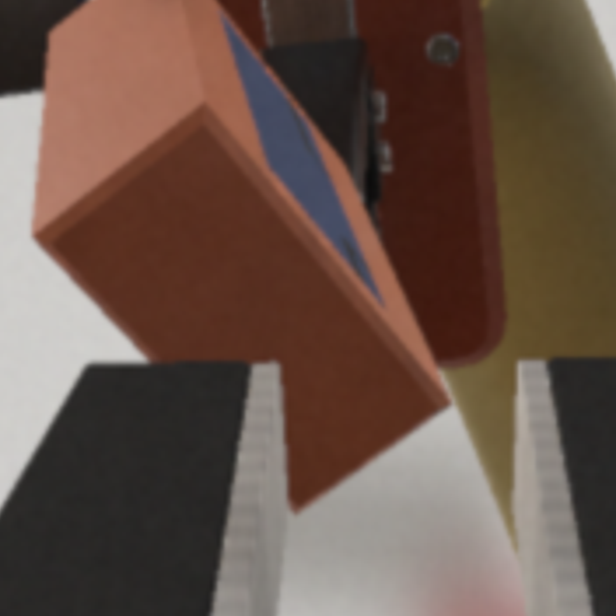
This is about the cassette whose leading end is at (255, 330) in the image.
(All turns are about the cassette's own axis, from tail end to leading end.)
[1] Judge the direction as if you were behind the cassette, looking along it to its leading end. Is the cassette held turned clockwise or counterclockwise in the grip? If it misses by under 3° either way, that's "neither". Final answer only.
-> Clockwise
